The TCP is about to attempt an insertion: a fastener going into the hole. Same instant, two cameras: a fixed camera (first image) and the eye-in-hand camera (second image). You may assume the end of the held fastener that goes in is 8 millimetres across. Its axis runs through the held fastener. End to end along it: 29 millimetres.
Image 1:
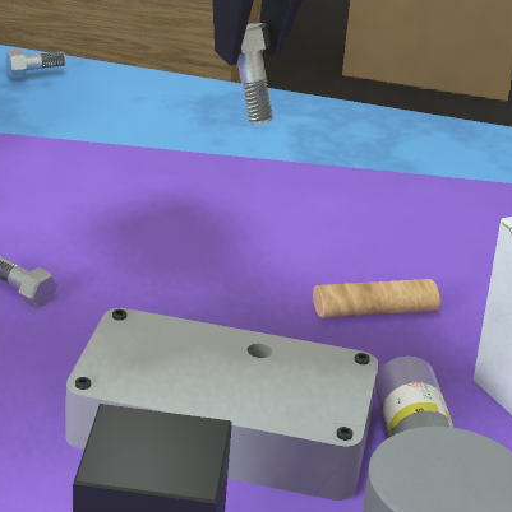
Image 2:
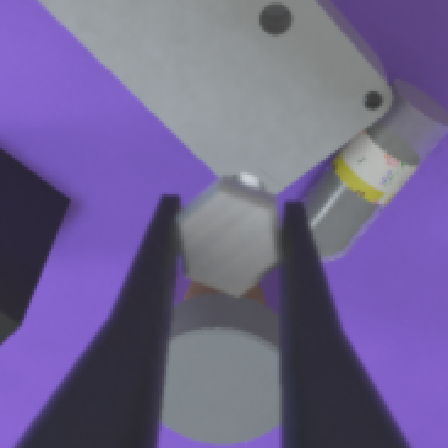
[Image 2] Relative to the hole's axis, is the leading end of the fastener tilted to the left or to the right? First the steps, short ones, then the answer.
Leading end at (242, 197)
20 mm back along its center line: (233, 225)
If it were straight, that would be at (239, 275)
The difference has a component of 5.0 px to the left
At about 7.48 px/mm, that's 5.0 / 7.48 = 0.7 mm
Its tail end leans asin(0.7 / 20) = 2° that way, so its leading end points to the right
Final answer: right
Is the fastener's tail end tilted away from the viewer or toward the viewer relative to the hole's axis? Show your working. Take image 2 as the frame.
If it were straight, the fastener would be seen about 31° from end-on
It's seen about 11° from end-on
Its tail end leans 31 - 11 = 20° toward the viewer, so its leading end points away from the viewer
Final answer: toward
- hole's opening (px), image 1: (259, 350)
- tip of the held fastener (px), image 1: (261, 120)
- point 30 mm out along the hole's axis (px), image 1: (266, 274)
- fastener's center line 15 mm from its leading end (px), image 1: (252, 72)
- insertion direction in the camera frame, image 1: [-0.05, 0.89, 0.45]
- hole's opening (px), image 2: (275, 19)
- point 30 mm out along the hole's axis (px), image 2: (278, 64)
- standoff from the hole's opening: 86.7 mm
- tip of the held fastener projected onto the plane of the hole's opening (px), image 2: (247, 18)
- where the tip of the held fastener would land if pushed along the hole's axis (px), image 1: (242, 356)
